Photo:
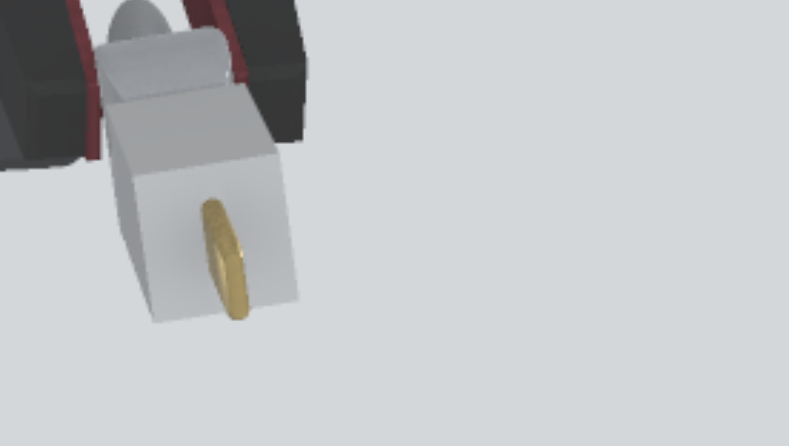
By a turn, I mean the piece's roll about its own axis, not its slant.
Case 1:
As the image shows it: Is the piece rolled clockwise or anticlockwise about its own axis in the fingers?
Anticlockwise
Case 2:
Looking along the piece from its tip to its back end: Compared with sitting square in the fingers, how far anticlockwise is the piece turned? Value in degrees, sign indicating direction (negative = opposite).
6.3
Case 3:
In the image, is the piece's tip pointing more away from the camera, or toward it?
Toward
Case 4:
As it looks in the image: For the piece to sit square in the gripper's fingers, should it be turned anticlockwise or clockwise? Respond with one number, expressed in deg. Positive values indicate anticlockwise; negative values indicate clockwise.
-6.3
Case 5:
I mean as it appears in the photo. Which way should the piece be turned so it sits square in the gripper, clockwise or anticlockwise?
Clockwise
